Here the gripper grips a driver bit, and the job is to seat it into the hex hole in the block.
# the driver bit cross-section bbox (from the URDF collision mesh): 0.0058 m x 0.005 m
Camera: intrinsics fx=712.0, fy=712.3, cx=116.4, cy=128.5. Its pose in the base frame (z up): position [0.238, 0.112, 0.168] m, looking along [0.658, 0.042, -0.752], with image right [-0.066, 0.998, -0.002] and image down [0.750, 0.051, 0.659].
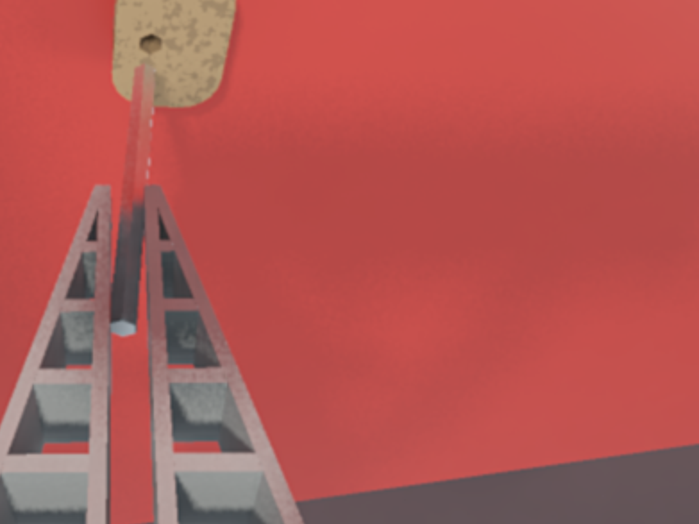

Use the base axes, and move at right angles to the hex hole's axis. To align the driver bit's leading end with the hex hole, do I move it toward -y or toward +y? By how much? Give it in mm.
2 mm +y
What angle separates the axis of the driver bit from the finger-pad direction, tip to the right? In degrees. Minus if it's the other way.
5
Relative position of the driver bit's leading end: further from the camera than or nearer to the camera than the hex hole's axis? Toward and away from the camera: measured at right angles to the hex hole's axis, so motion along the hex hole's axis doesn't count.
further
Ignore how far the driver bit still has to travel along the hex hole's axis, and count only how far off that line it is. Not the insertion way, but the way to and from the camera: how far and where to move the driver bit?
1 mm closer to the camera
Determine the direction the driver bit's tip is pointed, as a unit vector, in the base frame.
[-0.04, 0.08, -1.00]
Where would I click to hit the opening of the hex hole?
(150, 44)
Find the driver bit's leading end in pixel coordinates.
(144, 71)
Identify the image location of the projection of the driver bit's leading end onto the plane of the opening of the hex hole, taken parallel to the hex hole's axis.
(143, 48)
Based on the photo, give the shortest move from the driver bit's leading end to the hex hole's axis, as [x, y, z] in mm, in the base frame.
[-1.2, 1.6, 0.0]
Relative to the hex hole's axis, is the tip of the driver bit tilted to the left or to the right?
right
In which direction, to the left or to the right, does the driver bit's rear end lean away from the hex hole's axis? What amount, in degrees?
5° left
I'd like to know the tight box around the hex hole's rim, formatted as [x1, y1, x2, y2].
[139, 34, 161, 54]
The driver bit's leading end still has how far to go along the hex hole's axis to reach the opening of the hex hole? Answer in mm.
10 mm
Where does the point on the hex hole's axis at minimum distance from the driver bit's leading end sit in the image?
(152, 68)
